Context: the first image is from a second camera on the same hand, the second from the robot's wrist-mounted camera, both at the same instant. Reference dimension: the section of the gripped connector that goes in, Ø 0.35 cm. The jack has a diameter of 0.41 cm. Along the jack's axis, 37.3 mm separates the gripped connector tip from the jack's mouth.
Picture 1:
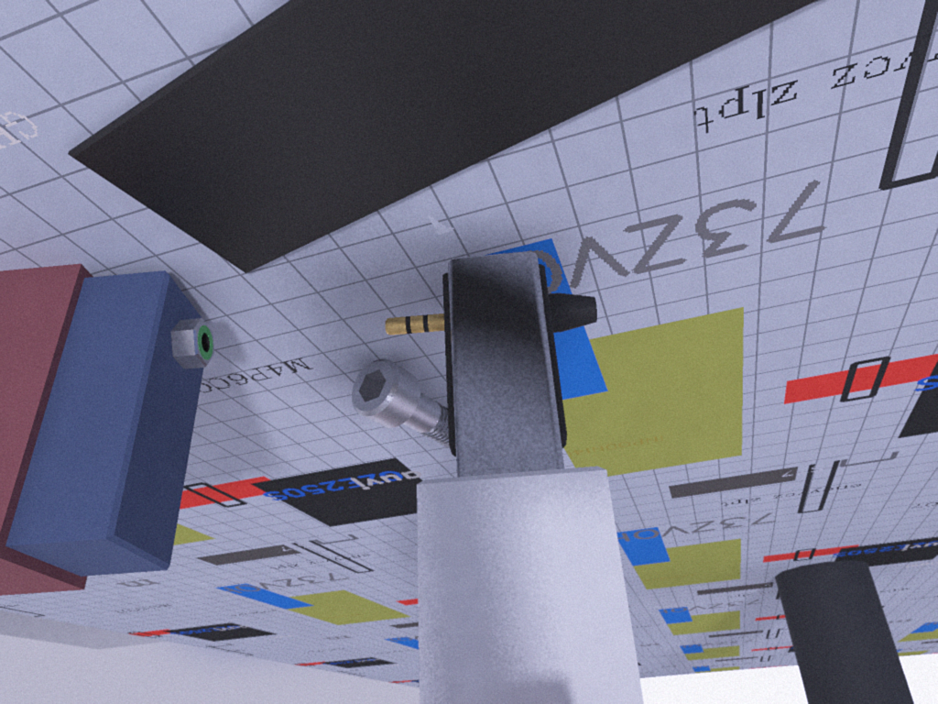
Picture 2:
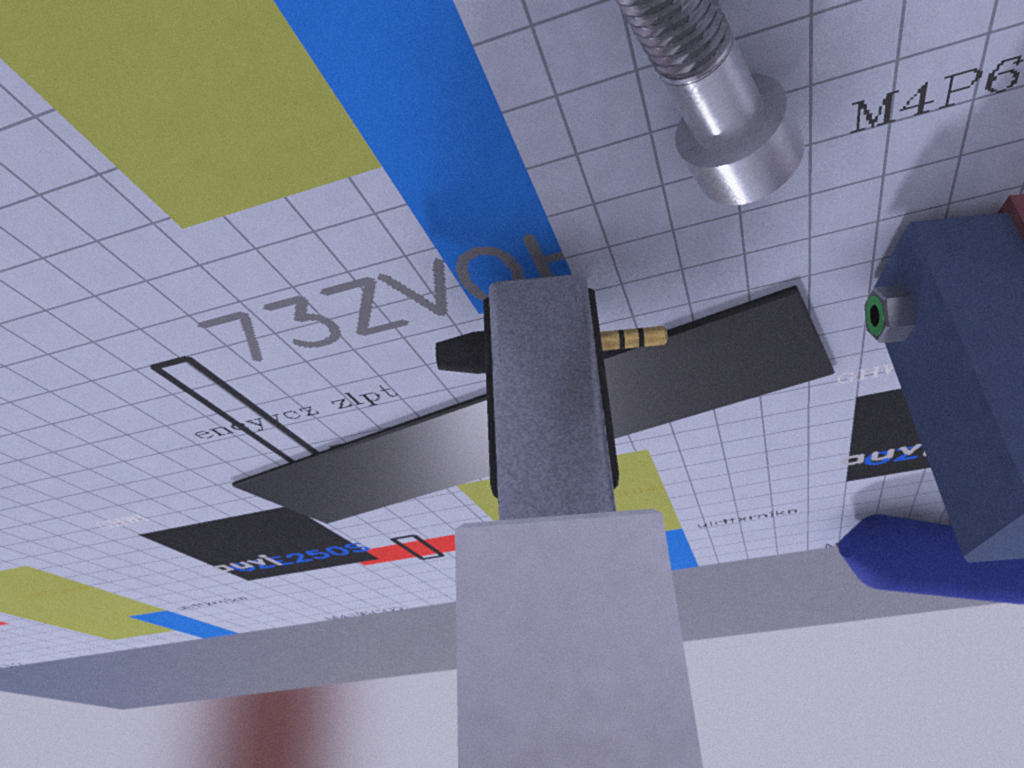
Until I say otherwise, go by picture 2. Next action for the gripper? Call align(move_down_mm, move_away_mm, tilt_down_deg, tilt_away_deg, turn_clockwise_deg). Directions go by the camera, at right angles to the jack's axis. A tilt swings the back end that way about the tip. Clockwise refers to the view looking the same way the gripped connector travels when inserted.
align(-0.1, -0.1, 0, 0, 0)

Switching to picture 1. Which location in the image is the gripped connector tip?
[386, 326]

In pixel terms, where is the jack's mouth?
[205, 342]

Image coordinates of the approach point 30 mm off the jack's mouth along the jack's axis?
[350, 330]

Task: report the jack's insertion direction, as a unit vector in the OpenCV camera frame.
[-1.00, 0.08, 0.05]

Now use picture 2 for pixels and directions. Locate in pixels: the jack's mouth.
[874, 315]

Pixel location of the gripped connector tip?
[666, 335]

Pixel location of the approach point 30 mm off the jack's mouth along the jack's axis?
[706, 330]

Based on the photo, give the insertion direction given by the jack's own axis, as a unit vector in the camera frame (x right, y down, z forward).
[1.00, -0.09, -0.04]

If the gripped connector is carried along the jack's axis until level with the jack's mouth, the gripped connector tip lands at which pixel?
[874, 316]

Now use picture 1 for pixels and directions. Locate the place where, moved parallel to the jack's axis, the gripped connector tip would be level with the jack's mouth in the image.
[205, 342]
